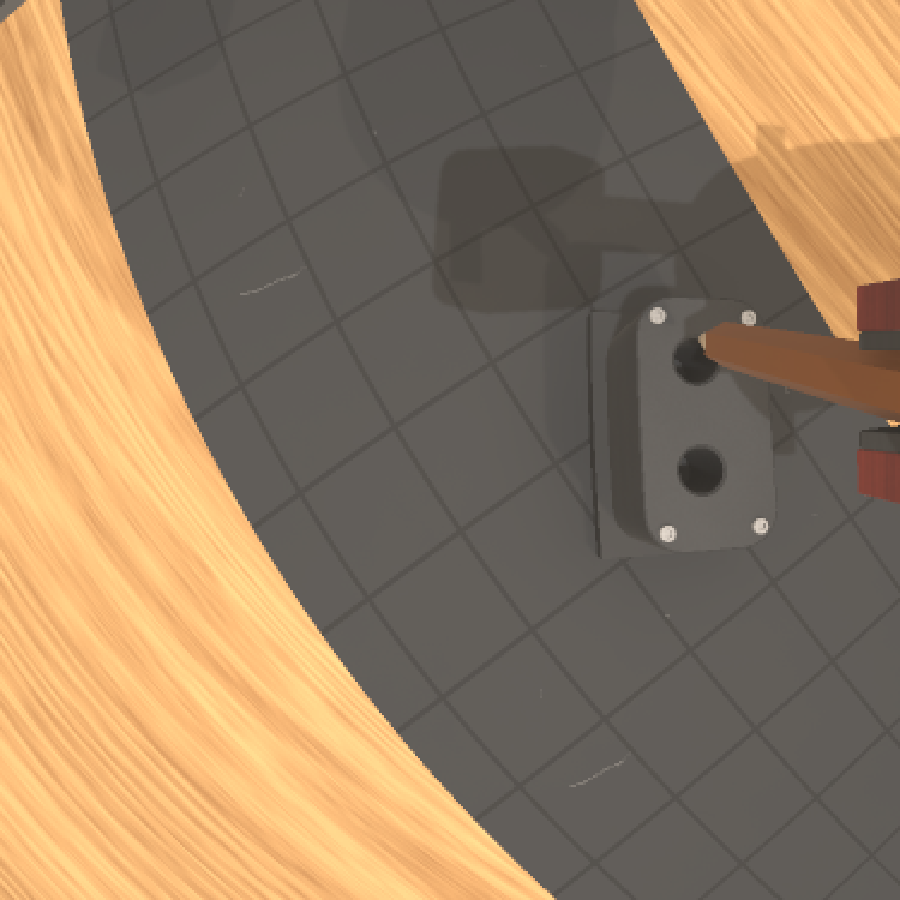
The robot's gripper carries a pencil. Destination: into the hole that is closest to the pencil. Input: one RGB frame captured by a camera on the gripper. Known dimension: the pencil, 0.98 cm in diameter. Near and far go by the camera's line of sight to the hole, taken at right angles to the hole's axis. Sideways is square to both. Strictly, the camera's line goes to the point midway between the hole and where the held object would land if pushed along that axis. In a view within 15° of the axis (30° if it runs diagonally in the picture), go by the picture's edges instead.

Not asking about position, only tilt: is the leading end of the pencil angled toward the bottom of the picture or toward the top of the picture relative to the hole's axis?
Up
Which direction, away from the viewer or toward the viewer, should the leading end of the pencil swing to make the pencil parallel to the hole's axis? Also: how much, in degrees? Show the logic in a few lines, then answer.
Leading end at (699, 338)
50 mm back along its center line: (769, 354)
If it were straight, that would be at (776, 293)
The difference has a component of 32.8 px toward the viewer
At about 4.89 px/mm, that's 32.8 / 4.89 = 6.7 mm
Its back end leans asin(6.7 / 50) = 8° that way, so its leading end points away from the viewer
Answer: Toward, 8°
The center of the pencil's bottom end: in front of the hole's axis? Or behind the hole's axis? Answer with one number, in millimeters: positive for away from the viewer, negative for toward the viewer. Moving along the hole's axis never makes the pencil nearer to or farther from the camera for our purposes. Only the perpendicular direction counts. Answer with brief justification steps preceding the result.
Leading end at (699, 338), hole at (696, 359)
Gap along the axis ≈ 10.6 mm
Pushed straight in, it lands at (687, 345)
Its miss has a component of 1.1 px toward the viewer
Scale that way ≈ 3.66 px/mm
Offset = 1.1 / 3.66 = 0.3 mm
Answer: -0.3
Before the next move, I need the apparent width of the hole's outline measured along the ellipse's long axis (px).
46 px
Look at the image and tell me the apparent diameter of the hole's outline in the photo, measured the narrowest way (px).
43 px
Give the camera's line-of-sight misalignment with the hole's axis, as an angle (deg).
19°
